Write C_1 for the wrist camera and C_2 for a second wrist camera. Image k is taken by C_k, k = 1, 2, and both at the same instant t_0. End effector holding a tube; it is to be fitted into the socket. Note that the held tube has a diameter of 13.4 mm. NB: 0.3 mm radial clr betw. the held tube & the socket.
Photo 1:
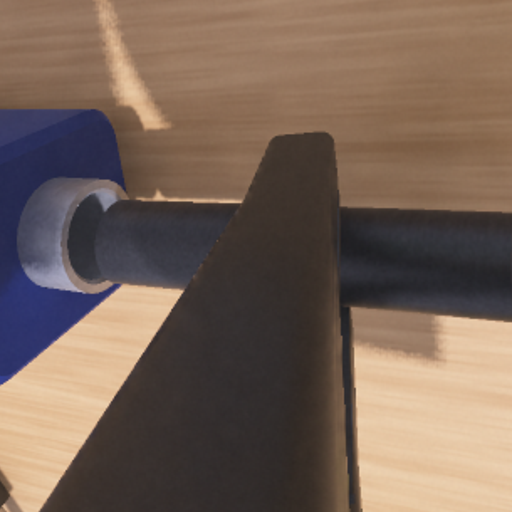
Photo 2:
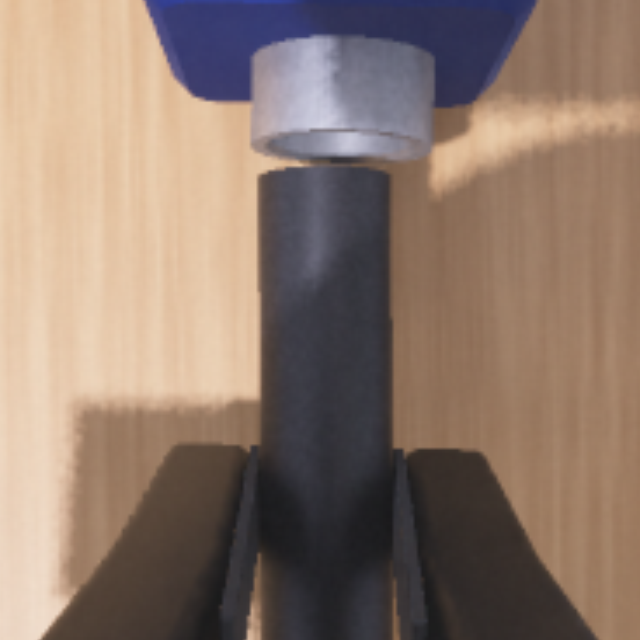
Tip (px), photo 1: [122, 241]
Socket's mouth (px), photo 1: [100, 235]
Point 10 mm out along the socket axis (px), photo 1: [152, 240]
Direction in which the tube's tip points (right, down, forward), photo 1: [-0.91, 0.02, 0.42]
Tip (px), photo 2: [324, 177]
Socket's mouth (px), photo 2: [341, 148]
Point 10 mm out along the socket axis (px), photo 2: [339, 249]
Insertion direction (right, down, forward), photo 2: [0.02, -1.00, 0.00]
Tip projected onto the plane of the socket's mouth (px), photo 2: [325, 151]
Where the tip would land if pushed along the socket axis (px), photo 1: [109, 240]
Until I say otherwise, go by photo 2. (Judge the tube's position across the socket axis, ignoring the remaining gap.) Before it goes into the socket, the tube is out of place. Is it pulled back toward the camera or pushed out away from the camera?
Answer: Pushed out
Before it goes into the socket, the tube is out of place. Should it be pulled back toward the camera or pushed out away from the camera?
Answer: Pulled back
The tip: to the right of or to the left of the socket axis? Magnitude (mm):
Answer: 1.6 mm left
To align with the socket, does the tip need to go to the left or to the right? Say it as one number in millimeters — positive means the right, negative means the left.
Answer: 1.6
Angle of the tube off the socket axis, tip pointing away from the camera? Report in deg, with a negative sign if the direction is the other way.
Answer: 0
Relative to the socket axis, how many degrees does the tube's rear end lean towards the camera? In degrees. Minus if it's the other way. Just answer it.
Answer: 0
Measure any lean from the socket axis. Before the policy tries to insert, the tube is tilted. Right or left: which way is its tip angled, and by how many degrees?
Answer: Left, 2 degrees
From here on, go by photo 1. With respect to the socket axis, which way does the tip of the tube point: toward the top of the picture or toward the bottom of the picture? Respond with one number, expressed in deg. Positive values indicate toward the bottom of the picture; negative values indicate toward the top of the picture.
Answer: 1
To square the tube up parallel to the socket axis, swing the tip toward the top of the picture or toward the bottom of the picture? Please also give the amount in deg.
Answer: 1° up
